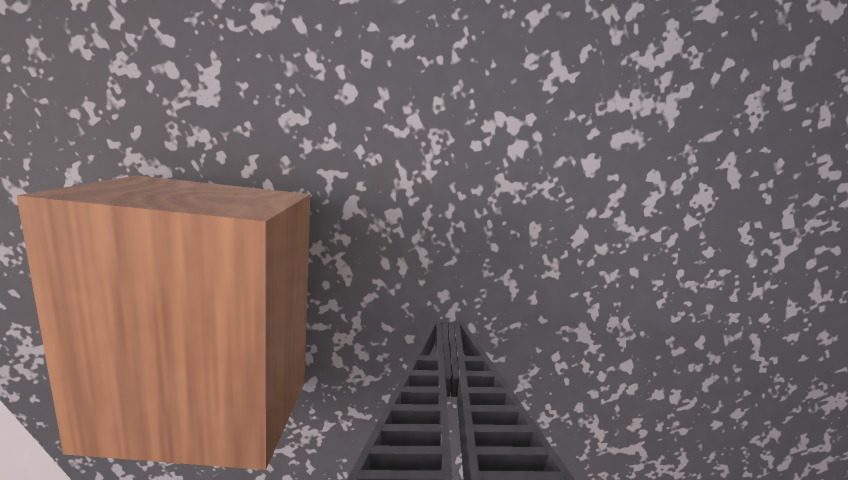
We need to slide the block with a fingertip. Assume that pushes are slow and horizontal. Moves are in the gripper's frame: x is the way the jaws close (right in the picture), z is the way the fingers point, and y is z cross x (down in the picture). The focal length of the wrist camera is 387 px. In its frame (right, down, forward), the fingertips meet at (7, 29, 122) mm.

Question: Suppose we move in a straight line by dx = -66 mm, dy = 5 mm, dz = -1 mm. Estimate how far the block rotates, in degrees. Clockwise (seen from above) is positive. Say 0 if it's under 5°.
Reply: 22
